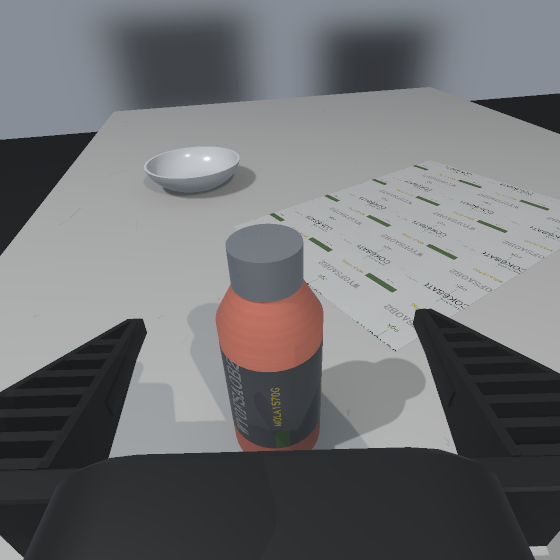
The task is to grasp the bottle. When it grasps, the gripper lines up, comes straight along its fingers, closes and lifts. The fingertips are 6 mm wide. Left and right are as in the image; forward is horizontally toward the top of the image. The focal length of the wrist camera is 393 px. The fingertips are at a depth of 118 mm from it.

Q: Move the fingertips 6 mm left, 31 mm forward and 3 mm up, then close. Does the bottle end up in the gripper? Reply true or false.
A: true

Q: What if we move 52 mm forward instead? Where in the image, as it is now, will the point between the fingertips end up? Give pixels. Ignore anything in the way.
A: (279, 236)

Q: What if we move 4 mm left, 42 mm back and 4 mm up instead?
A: (256, 441)

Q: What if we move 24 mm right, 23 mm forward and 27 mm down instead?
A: (343, 332)

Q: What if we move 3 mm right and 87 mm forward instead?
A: (285, 200)
